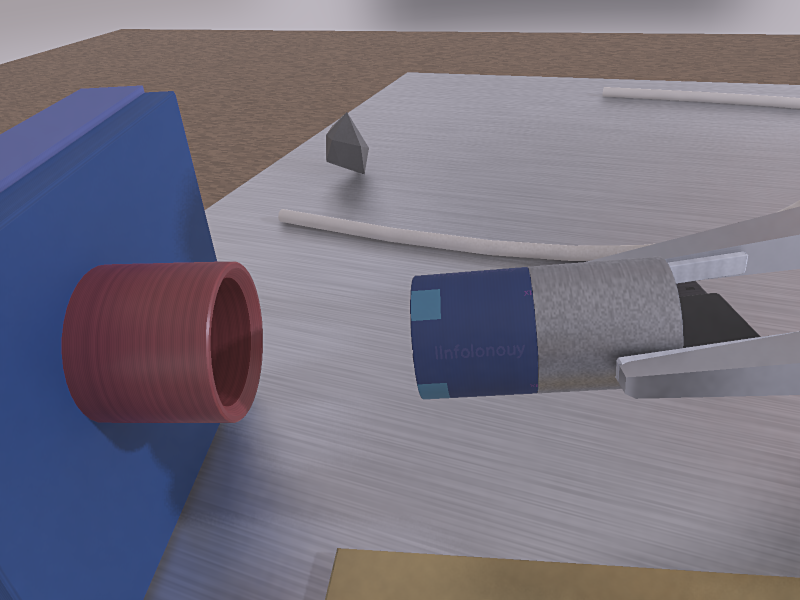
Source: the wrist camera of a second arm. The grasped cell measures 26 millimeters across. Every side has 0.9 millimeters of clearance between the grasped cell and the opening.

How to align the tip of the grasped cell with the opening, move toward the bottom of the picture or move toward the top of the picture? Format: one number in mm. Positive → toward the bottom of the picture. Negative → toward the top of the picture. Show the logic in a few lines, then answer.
Tip at (417, 337), opening at (239, 341)
Gap along the axis ≈ 38.7 mm
Pushed straight in, it lands at (239, 339)
Its miss has a component of 1.9 px toward the top of the picture
Scale that way ≈ 4.63 px/mm
Offset = 1.9 / 4.63 = 0.4 mm
=> 0.4
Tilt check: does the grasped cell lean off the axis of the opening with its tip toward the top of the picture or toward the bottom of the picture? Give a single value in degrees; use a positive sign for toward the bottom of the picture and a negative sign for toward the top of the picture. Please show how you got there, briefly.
Tip at (417, 337)
50 mm back along its center line: (665, 320)
If it were straight, that would be at (663, 334)
The difference has a component of 13.4 px toward the top of the picture
At about 4.96 px/mm, that's 13.4 / 4.96 = 2.7 mm
Its back end leans asin(2.7 / 50) = 3° that way, so its tip points toward the bottom of the picture
=> 3
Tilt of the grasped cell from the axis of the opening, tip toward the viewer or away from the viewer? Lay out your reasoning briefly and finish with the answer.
Tip at (417, 337)
50 mm back along its center line: (665, 320)
If it were straight, that would be at (663, 334)
The difference has a component of 3.0 px toward the viewer
At about 1.48 px/mm, that's 3.0 / 1.48 = 2.0 mm
Its back end leans asin(2.0 / 50) = 2° that way, so its tip points away from the viewer
=> Away
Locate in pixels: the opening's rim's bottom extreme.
(238, 406)
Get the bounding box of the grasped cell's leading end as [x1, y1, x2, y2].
[409, 276, 425, 399]
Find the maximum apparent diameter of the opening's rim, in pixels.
129
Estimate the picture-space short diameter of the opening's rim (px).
44
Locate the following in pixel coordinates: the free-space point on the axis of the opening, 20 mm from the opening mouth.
(330, 340)
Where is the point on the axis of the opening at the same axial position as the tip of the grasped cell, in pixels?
(417, 339)
